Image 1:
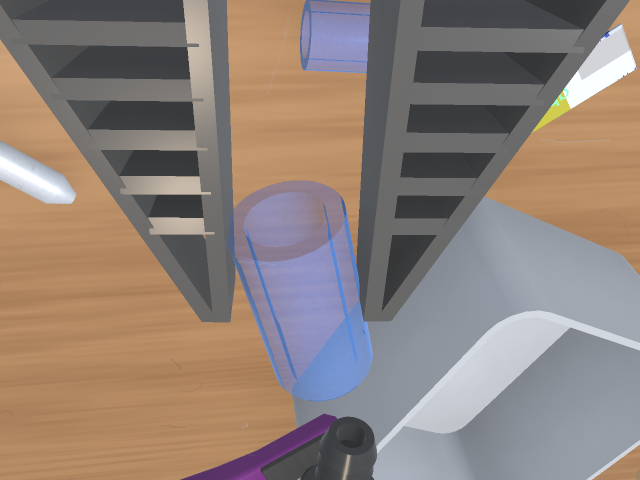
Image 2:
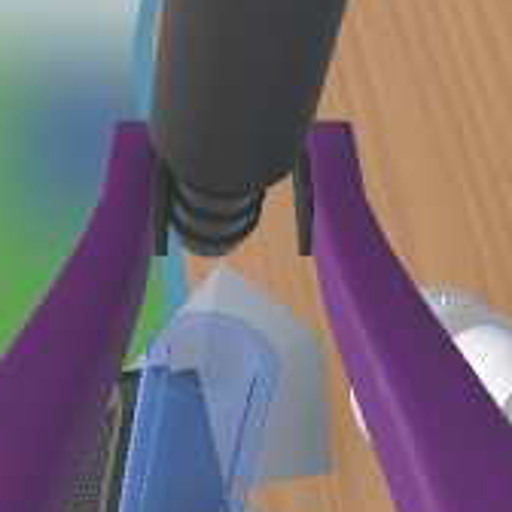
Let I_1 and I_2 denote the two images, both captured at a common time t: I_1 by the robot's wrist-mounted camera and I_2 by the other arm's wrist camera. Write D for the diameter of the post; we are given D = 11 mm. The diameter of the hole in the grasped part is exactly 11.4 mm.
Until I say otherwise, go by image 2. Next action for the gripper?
Swing the grasped part's tail end 17.3 deg away from the camera, pivoting on its leading end. Move the grasped part 3.9 mm left and 6.2 mm away from the camera. Then guide it straight on.
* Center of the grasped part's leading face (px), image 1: [323, 359]
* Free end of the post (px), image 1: [351, 435]
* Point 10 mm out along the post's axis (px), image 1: [358, 399]
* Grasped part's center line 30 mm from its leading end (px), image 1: [286, 225]
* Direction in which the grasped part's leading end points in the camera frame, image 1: [0.18, 0.74, 0.65]
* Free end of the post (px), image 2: [208, 225]
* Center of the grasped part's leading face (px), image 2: [213, 355]
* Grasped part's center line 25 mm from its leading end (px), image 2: [186, 488]
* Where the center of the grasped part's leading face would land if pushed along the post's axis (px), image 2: [232, 277]
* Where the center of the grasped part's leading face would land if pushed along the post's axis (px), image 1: [312, 429]
